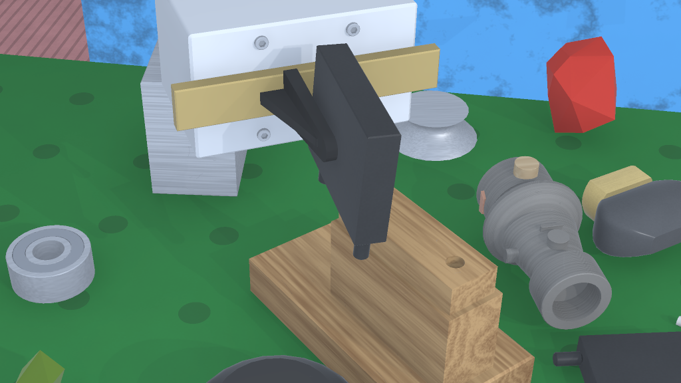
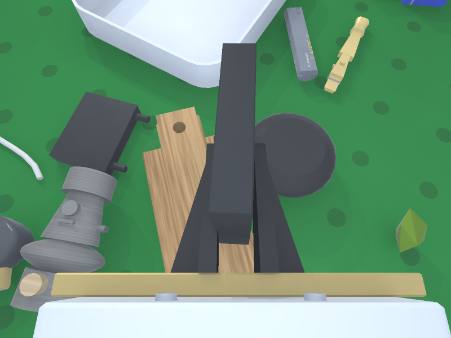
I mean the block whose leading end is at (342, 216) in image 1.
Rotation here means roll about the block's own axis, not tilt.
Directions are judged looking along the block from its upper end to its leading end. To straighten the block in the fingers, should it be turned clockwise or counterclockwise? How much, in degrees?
3 deg counterclockwise

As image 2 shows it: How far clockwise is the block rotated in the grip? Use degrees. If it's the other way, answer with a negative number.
+3

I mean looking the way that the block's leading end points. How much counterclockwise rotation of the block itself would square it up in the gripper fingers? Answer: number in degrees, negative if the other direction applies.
+3

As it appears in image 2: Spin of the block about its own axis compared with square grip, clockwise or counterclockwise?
Clockwise
